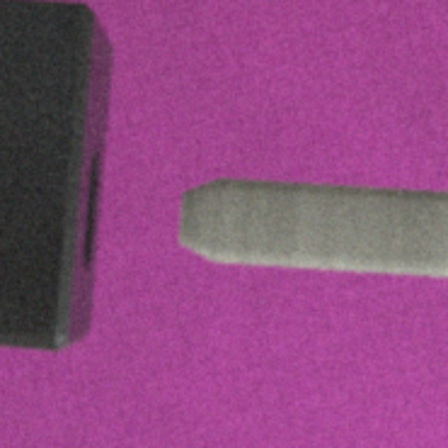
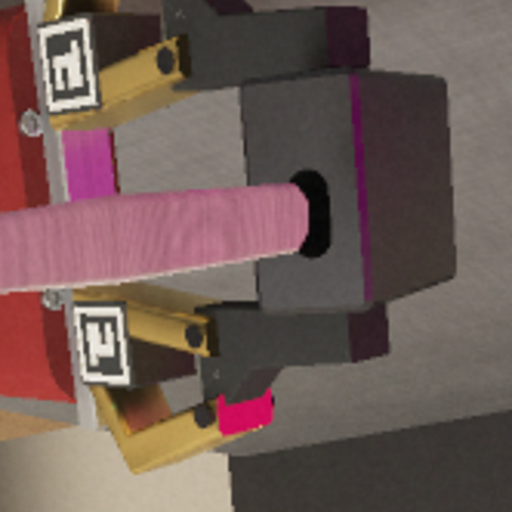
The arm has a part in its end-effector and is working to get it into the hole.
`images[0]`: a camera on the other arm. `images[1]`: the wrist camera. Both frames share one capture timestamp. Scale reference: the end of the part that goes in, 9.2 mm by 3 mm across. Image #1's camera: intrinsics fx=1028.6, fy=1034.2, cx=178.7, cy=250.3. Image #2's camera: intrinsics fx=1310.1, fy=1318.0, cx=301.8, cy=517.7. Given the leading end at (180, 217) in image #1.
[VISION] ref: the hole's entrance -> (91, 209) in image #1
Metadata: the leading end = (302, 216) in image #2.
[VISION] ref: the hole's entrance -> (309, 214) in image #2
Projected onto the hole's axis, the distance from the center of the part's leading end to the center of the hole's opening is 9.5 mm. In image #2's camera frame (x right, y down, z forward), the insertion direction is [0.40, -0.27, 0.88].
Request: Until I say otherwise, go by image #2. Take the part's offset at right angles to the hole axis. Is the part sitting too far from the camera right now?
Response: No

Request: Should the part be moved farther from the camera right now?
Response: Yes

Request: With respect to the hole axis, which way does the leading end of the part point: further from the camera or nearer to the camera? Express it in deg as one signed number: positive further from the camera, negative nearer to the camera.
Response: 0.5

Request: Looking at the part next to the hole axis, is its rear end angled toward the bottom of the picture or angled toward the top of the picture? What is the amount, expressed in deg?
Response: 0.9 degrees up

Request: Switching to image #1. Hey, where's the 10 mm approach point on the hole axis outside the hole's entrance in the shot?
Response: (184, 216)

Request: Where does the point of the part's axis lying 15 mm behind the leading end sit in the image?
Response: (317, 225)

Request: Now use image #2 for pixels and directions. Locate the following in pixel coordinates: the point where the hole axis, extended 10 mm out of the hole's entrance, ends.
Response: (281, 218)

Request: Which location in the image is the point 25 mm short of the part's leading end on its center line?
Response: (223, 226)

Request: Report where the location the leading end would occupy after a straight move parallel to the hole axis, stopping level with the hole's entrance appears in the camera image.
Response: (327, 212)

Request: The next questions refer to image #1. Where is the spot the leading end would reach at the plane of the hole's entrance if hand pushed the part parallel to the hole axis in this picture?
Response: (94, 210)

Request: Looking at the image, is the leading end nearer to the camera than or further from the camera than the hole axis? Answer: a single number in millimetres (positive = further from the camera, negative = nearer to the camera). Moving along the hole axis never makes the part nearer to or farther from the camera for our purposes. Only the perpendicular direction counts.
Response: 3

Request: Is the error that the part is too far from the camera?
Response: Yes
